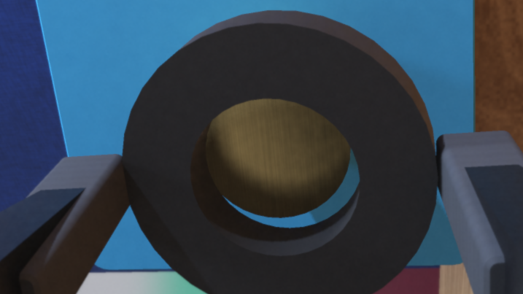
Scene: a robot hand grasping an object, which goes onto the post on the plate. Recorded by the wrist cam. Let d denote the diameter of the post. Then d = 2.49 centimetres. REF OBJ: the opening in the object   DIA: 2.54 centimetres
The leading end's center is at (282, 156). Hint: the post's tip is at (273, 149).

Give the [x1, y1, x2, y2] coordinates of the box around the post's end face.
[199, 76, 350, 217]

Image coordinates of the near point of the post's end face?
(295, 80)

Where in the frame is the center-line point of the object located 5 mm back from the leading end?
(277, 169)

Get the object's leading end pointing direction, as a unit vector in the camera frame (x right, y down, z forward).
[0.21, -0.36, 0.91]

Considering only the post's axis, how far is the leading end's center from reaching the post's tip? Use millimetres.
3.4 mm

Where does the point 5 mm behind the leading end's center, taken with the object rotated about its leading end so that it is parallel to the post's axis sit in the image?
(279, 168)

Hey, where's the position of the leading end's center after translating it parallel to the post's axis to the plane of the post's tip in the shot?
(285, 149)

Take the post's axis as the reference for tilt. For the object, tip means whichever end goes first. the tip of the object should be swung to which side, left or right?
left

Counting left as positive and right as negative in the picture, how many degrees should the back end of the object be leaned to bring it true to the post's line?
-2°

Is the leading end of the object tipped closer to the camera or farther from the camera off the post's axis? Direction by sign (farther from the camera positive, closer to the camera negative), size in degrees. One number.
-1

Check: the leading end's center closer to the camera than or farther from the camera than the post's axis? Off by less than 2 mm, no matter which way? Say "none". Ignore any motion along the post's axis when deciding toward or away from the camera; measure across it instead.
none

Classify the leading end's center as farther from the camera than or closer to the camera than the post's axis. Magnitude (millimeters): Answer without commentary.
closer, 0.7 mm

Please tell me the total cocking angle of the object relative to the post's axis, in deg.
3°
